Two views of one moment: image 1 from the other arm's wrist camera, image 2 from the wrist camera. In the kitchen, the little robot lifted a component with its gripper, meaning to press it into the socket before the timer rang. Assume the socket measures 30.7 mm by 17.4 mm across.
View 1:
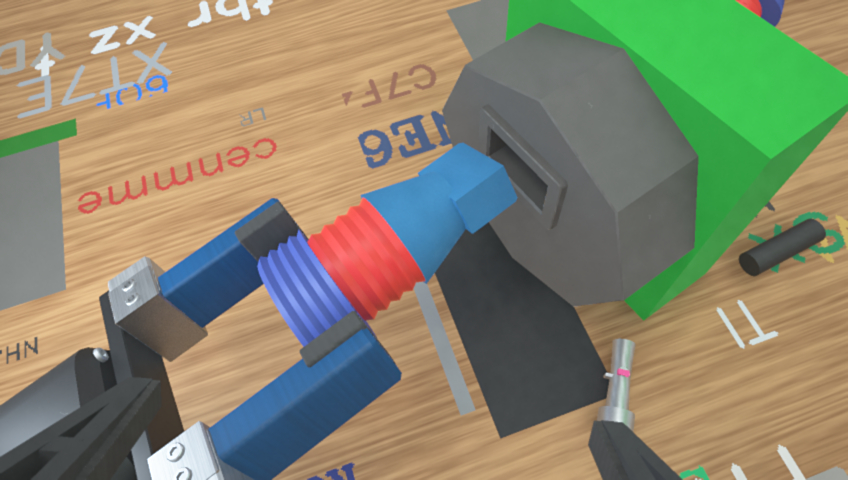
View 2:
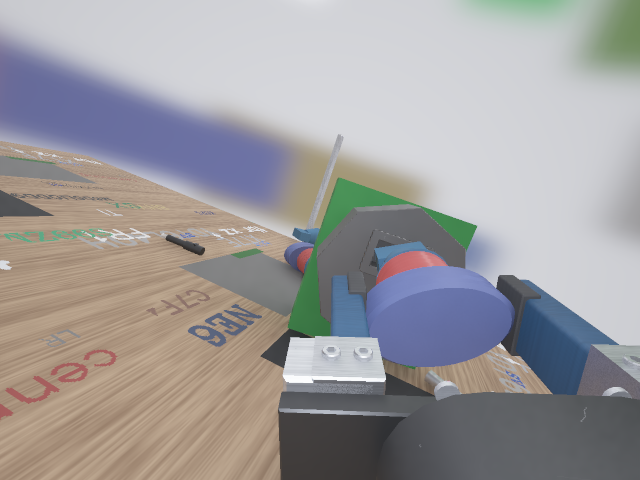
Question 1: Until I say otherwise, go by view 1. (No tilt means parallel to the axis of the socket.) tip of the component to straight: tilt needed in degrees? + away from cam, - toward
+5.6°
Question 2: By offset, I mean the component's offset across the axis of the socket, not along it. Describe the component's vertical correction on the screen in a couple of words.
Move it down
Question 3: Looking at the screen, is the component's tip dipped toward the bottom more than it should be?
No
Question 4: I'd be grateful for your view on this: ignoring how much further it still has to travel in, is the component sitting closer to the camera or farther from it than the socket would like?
closer
